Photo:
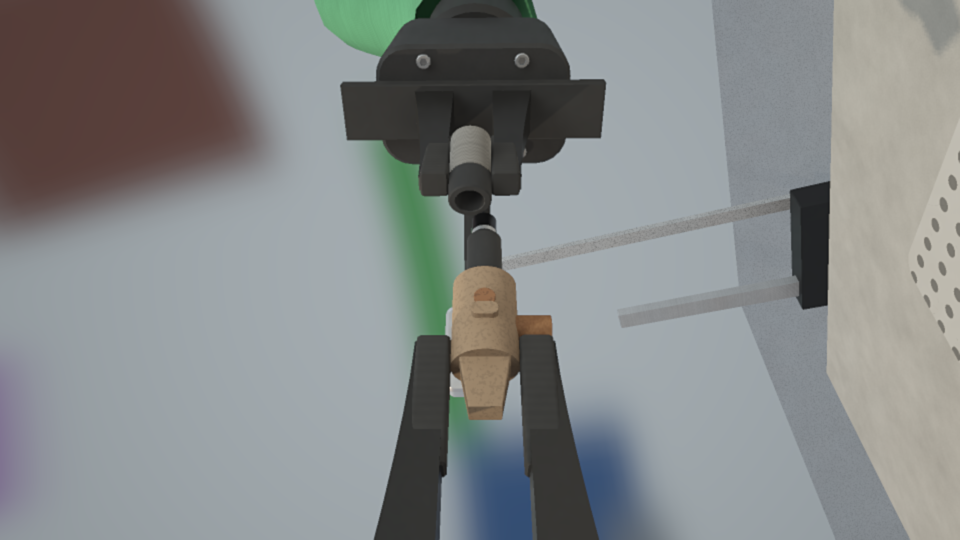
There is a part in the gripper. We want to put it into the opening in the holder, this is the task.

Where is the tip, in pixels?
(484, 221)

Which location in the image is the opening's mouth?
(469, 201)

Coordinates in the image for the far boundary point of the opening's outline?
(469, 211)

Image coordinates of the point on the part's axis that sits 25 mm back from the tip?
(484, 294)

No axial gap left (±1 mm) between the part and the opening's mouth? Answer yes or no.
Yes

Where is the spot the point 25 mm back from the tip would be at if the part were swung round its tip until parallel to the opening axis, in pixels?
(484, 297)

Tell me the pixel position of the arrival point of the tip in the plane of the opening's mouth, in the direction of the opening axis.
(484, 220)

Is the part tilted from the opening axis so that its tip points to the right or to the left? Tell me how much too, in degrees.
0.0°

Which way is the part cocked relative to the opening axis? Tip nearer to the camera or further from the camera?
Further

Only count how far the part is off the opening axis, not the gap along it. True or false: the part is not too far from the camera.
False

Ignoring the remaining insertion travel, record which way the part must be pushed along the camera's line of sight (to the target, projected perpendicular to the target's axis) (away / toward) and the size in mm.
Toward, 7.1 mm
